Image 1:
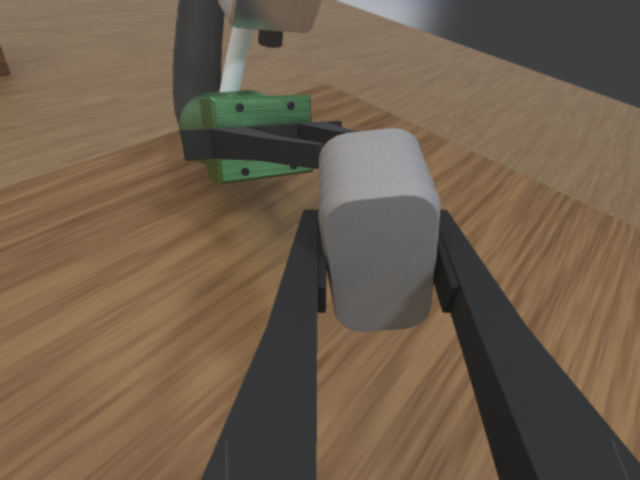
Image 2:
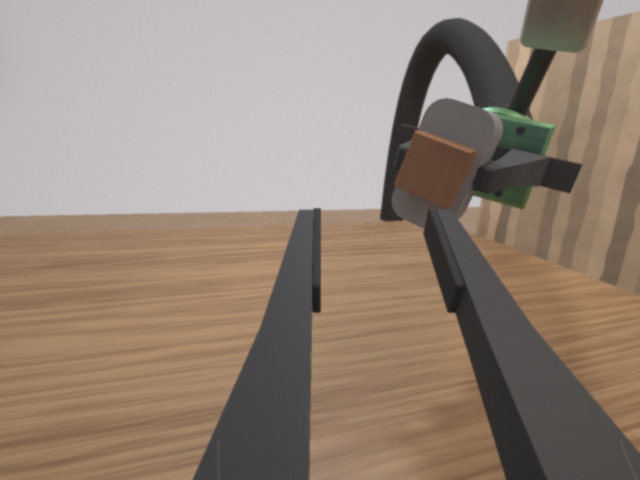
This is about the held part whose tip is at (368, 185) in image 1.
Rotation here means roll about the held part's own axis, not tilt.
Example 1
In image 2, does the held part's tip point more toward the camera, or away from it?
toward
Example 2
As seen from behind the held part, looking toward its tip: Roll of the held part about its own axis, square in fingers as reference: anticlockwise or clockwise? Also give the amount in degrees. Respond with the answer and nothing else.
anticlockwise, 7°
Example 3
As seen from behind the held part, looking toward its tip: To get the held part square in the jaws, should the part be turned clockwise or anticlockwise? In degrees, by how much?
clockwise, 7°
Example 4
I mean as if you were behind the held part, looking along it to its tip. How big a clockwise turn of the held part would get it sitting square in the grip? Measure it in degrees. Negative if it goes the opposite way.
+7
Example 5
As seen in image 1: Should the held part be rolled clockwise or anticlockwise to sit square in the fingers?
clockwise
